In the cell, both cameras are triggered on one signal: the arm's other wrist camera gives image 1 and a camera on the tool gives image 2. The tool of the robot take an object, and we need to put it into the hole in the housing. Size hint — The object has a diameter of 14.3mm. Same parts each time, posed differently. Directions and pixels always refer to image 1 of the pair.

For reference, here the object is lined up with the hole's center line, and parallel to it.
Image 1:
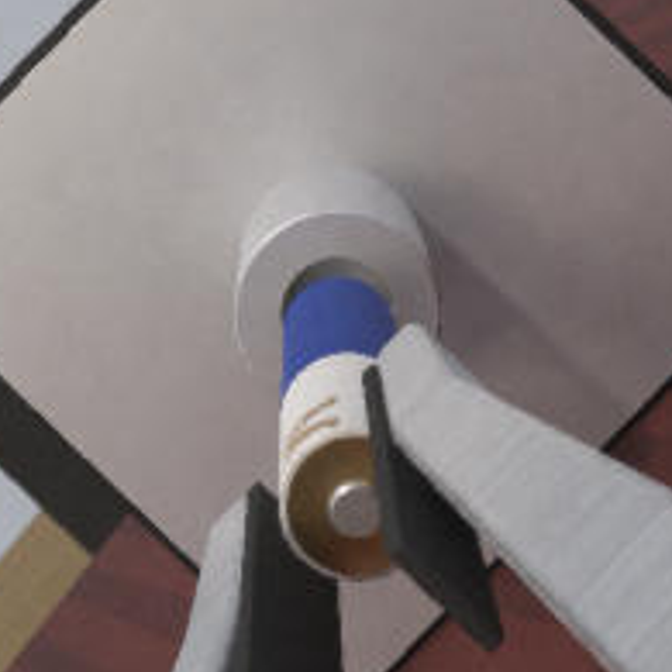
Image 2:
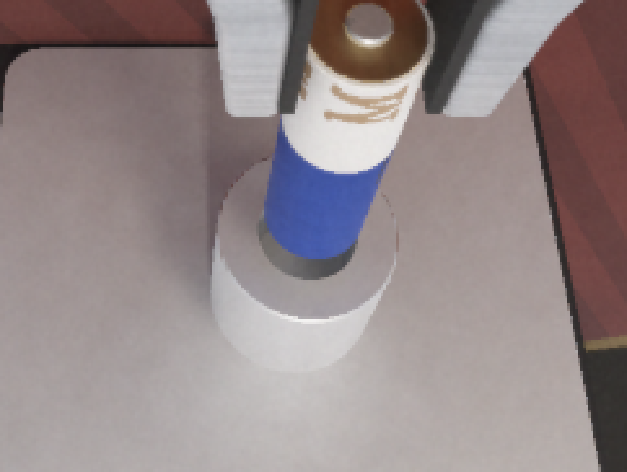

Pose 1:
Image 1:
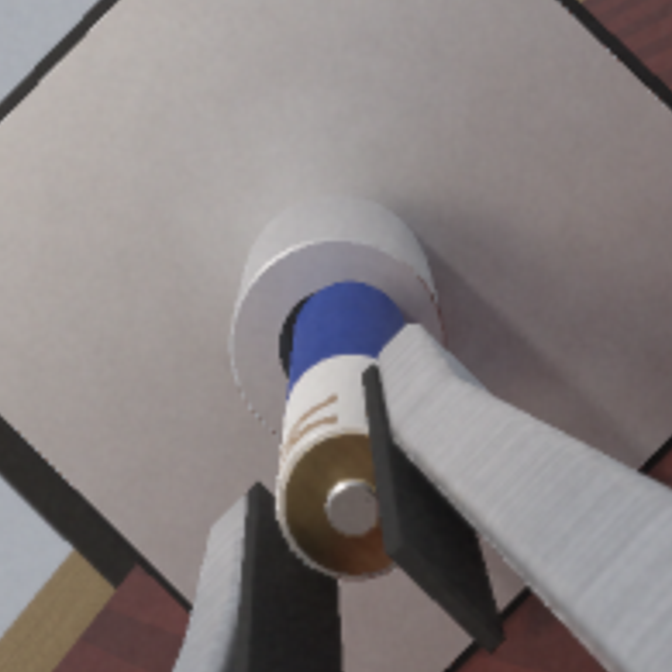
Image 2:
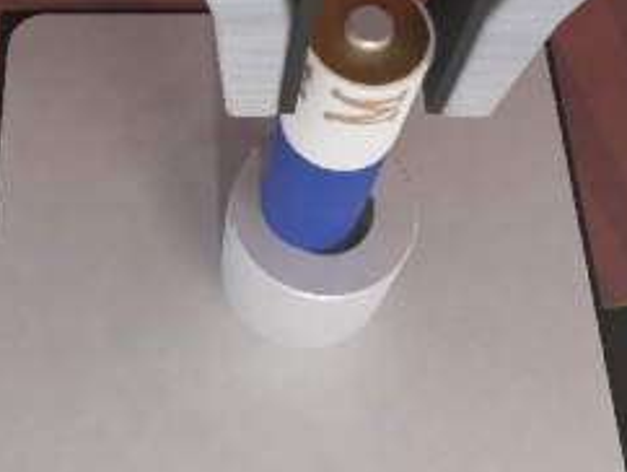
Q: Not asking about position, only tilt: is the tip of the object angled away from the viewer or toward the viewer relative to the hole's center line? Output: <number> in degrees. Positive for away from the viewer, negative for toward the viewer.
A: 0
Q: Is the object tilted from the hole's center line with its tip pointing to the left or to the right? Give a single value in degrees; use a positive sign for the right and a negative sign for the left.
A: 0
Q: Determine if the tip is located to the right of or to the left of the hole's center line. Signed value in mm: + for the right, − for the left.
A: 1.6
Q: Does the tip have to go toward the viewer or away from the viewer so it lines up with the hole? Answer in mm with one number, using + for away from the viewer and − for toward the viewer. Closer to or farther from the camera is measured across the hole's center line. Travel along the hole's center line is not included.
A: 1.2

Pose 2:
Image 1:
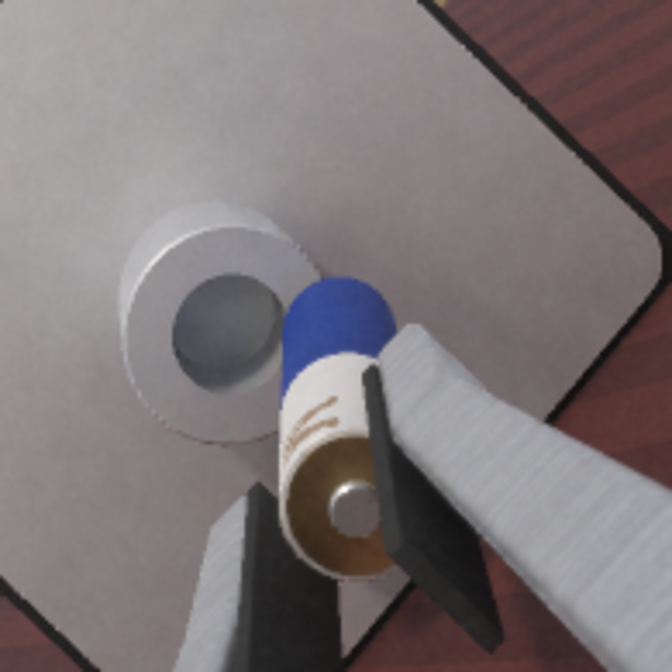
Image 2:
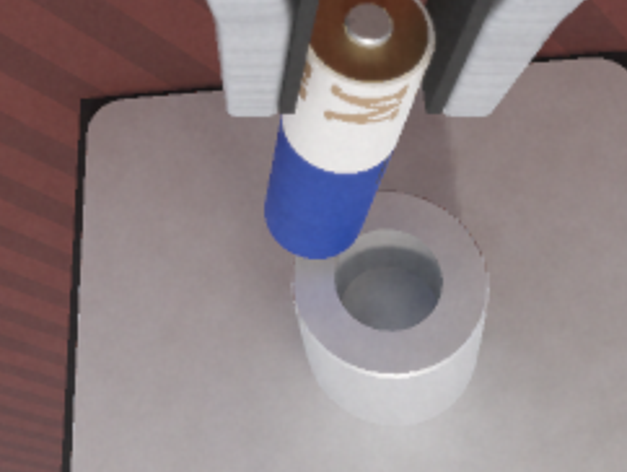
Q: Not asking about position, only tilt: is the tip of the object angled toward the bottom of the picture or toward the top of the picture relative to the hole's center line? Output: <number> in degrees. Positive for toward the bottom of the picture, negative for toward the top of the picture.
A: -7
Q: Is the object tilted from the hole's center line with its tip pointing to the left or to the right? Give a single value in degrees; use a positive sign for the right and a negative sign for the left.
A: 8
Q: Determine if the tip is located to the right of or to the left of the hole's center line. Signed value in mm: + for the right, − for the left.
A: 13.4
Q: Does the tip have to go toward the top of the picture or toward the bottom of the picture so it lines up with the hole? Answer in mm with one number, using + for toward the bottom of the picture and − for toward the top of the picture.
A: 0.5

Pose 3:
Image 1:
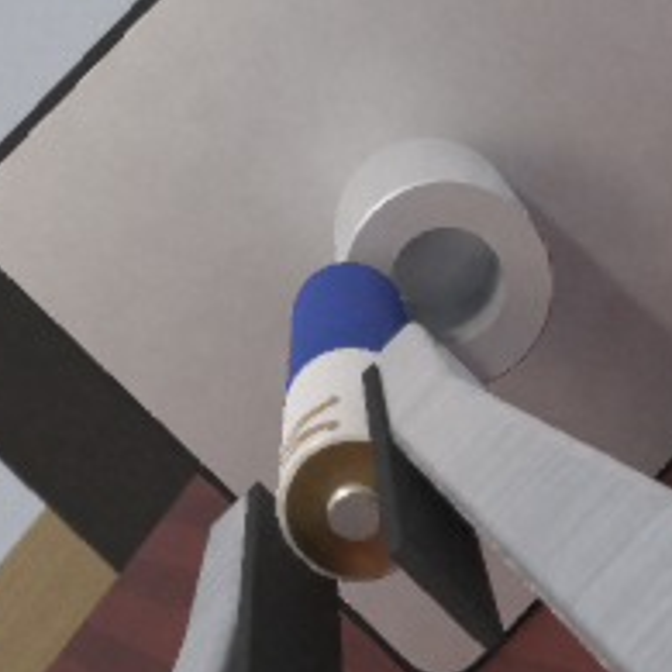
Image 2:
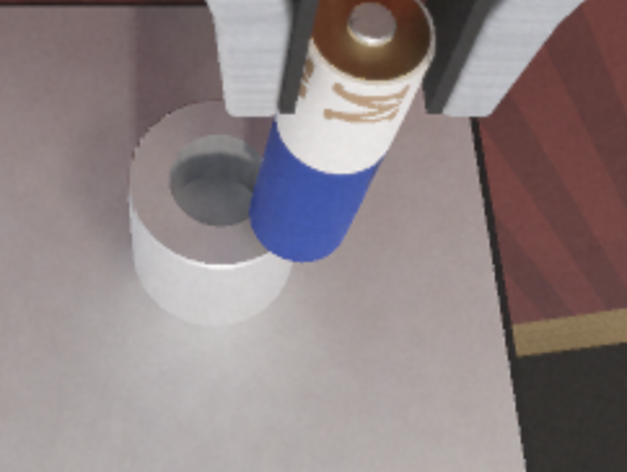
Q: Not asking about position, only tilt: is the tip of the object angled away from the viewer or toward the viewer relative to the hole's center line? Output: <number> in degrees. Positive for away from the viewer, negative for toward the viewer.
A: -2
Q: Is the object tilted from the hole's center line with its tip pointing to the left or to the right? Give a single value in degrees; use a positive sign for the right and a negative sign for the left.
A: 2
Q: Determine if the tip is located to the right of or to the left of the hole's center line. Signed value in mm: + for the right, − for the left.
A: -13.1
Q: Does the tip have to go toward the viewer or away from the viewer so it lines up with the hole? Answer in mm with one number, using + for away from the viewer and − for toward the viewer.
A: -0.1

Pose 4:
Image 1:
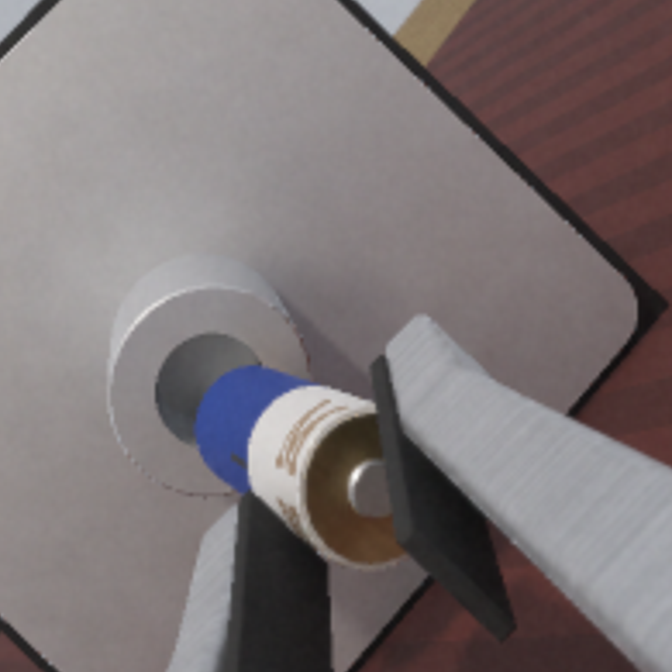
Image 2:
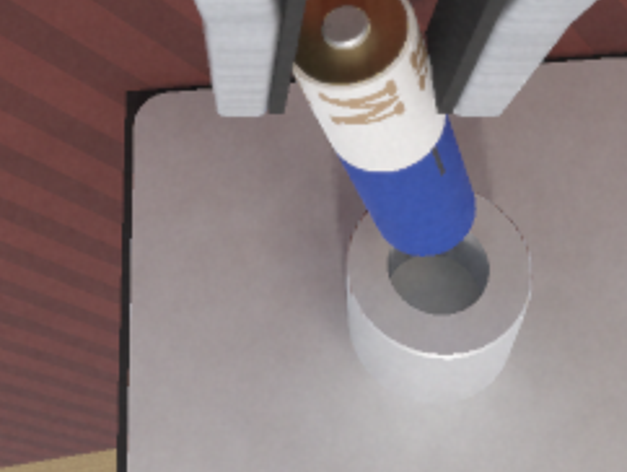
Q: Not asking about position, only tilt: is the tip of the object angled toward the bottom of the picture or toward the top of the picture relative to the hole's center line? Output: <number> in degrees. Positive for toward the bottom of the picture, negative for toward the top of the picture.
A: 8
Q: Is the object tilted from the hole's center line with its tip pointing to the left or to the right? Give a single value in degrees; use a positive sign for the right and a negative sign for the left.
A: -8
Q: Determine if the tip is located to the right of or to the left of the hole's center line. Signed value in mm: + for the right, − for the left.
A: 4.2
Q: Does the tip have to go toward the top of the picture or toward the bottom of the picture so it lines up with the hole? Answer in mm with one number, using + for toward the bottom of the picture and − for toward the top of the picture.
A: -1.3

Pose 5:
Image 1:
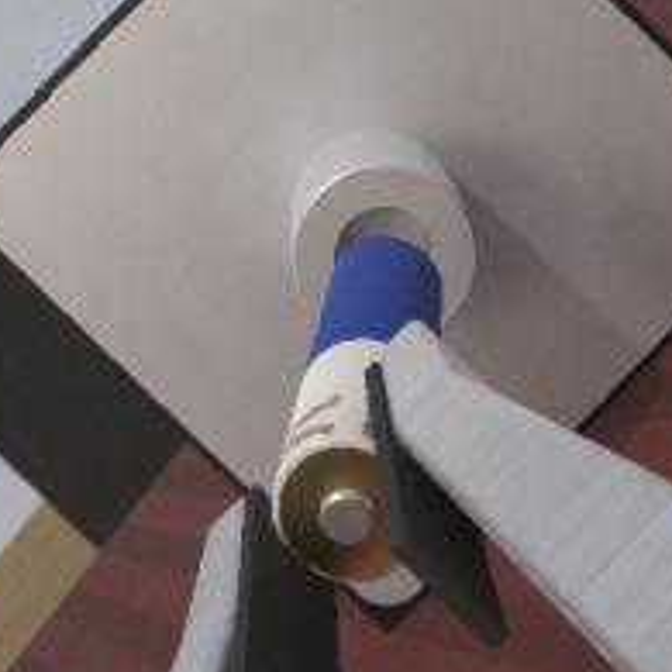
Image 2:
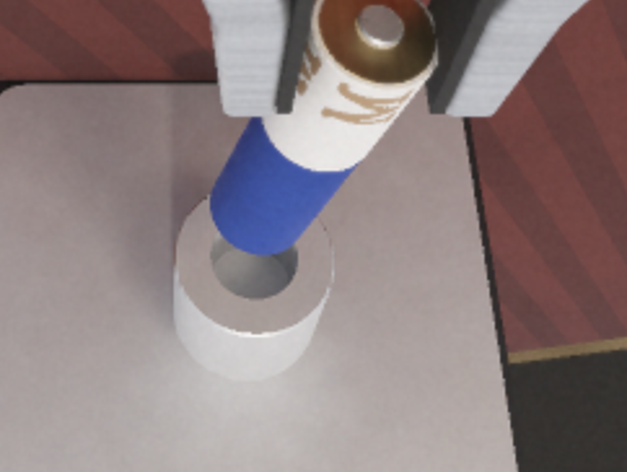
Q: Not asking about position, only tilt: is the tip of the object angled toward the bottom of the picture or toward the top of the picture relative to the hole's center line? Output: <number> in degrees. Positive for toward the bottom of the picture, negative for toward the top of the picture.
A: -7
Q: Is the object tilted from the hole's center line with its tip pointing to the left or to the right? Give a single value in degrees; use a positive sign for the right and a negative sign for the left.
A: 8
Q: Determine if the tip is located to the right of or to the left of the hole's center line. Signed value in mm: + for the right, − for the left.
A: -1.8
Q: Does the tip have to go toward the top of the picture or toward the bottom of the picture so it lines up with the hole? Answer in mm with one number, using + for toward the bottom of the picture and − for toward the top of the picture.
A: 4.1
